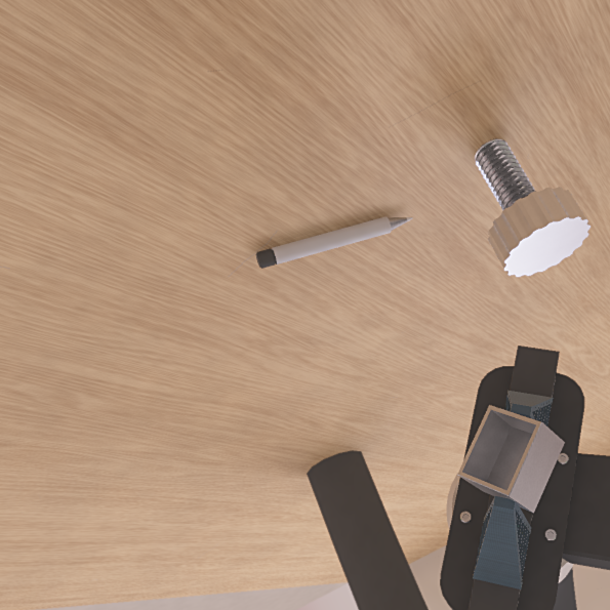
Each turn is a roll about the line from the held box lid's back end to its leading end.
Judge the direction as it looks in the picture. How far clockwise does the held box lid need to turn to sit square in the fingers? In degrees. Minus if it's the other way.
-16
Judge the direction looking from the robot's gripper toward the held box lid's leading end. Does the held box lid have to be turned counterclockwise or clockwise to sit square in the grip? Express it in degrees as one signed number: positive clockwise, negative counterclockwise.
+16
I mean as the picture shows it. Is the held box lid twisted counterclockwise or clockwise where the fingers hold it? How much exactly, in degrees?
clockwise, 16°
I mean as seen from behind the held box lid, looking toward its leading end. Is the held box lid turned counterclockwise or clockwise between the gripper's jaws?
counterclockwise
